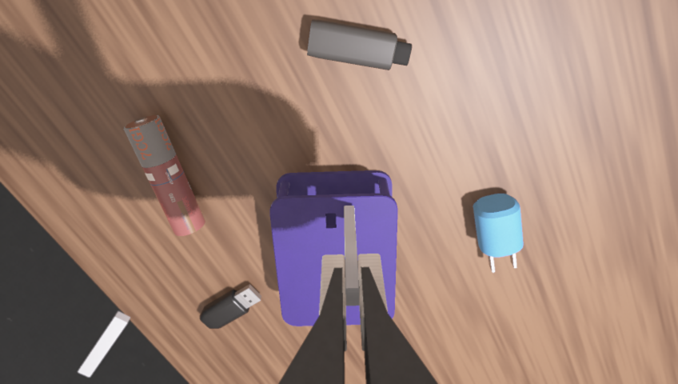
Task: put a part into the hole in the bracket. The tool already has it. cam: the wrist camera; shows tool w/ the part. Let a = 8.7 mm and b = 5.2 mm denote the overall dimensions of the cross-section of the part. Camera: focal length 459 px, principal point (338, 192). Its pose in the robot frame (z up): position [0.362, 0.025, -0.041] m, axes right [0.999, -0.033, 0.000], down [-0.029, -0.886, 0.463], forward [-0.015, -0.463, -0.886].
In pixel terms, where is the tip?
(349, 213)

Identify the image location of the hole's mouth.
(330, 220)

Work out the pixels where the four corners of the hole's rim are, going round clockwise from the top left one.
(325, 213), (335, 213), (336, 228), (325, 228)

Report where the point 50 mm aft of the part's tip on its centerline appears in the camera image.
(351, 275)

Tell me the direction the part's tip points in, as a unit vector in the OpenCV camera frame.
[0.00, -0.46, 0.89]

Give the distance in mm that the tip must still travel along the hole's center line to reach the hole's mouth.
2.2 mm

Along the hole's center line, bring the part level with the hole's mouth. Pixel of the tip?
(349, 211)

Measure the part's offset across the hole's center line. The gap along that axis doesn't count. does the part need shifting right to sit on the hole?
no

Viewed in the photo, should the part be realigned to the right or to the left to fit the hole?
Left

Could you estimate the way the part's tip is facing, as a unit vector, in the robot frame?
[0.00, 0.00, -1.00]

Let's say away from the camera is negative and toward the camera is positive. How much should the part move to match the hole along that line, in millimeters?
-5.7 mm

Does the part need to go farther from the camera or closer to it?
Farther from the camera, by 5.7 mm.

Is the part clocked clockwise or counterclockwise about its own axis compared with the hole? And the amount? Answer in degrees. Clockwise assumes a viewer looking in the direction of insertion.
0 deg

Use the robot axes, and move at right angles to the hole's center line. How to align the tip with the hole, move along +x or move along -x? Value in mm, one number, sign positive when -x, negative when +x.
9.5

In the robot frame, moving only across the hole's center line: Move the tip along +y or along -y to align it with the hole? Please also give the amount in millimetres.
-y, 5.5 mm

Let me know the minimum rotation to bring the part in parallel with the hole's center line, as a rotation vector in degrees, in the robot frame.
[0, 0, 0]

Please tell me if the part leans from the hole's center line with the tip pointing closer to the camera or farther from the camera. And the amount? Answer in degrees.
0 deg

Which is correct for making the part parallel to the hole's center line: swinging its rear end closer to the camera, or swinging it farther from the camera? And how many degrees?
0 deg

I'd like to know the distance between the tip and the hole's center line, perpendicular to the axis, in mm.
11.0 mm
